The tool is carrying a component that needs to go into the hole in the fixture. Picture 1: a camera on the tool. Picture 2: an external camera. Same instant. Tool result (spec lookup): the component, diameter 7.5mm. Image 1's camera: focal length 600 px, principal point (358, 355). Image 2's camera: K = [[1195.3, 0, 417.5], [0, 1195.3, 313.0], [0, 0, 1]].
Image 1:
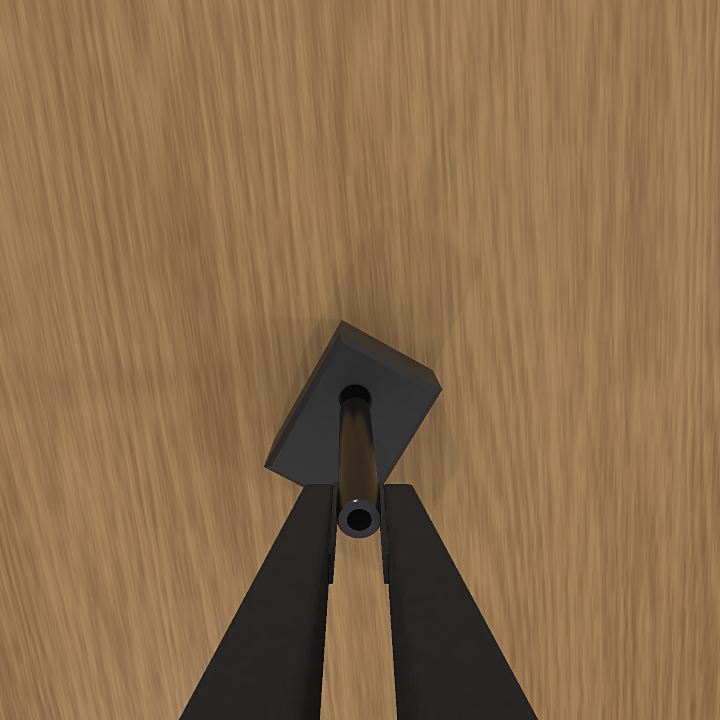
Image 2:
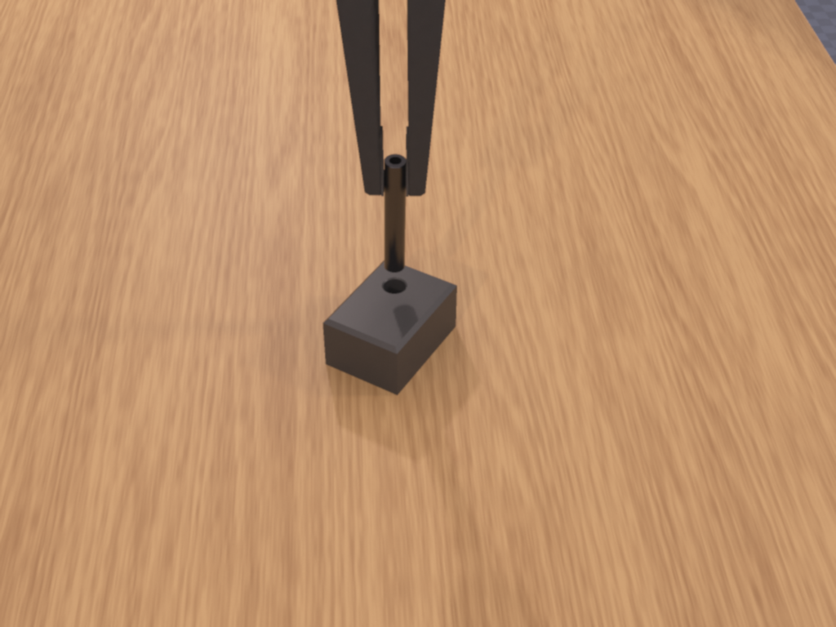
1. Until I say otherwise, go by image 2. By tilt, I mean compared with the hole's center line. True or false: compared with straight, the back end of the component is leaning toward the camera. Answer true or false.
true
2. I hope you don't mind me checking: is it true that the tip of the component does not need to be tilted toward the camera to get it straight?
No
